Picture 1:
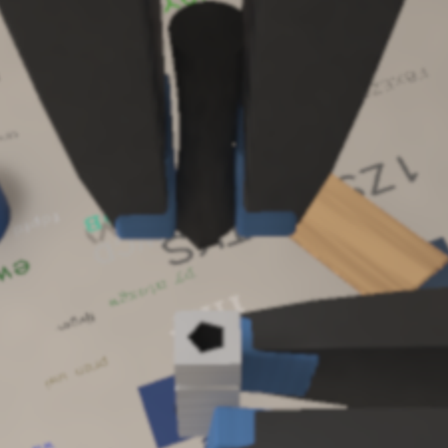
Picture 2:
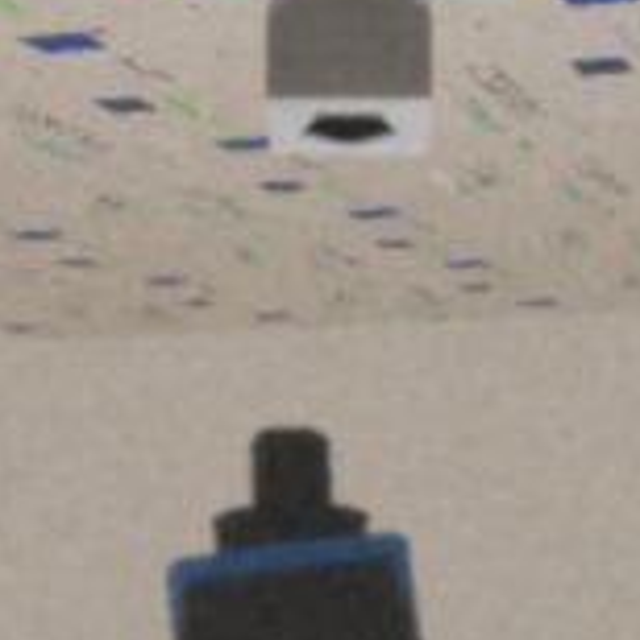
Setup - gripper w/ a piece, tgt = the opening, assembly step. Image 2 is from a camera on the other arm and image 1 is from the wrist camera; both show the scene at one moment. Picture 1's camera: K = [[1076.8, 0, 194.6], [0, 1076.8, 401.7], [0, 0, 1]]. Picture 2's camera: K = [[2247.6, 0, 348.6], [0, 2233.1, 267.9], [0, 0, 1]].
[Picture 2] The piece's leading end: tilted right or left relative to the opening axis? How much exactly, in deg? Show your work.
Leading end at [288, 435]
10 mm back along its center line: [292, 602]
If it were straight, that would be at [287, 603]
The difference has a component of 5.1 px right
At about 17.32 px/mm, that's 5.1 / 17.32 = 0.3 mm
Its rear end leans asin(0.3 / 10) = 2° that way, so its leading end points left
=> left, 2 deg

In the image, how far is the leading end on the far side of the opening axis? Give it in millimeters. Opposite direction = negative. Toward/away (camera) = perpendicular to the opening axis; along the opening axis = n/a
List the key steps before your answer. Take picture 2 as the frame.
Picture 2: leading end at [288, 435], opening at [349, 128]
Picture 1: leading end at [203, 237], opening at [207, 337]
Let g be the gap along the axis, d the offset away from picture 2's camera, and s the offset to the right in picture 2
s ≈ -3.6 mm
In picture 2 it looks 18.3 mm out along the axis: 0.94 g + 0.35 d = 18.3
In picture 1 it looks -0.3 mm across the axis (right is positive): -1.0 d - 0.03 s = -0.3
Solving: g = 19.3 mm, d = 0.4 mm
=> +0.4

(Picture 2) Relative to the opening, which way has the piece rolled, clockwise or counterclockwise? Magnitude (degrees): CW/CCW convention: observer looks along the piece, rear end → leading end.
counterclockwise, 5 deg

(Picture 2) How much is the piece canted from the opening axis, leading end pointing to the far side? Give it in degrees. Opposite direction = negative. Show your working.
If it were straight, the piece would be seen about 78° from end-on
It's seen about 76° from end-on
Its rear end leans 78 - 76 = 2° to the near side, so its leading end points to the far side
=> +2
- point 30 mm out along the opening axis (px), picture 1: [204, 205]
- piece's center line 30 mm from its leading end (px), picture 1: [208, 76]
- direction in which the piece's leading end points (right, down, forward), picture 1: [-0.01, 0.49, 0.87]
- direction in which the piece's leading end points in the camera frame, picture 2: [-0.03, -0.95, 0.32]
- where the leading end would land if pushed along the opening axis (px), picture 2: [291, 130]
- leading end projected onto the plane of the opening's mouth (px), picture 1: [205, 318]

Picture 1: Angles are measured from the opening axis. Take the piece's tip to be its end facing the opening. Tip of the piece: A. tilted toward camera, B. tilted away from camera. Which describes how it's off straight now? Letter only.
B

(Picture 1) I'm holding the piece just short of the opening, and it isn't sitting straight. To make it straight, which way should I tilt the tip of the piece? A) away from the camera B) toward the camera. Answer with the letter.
B
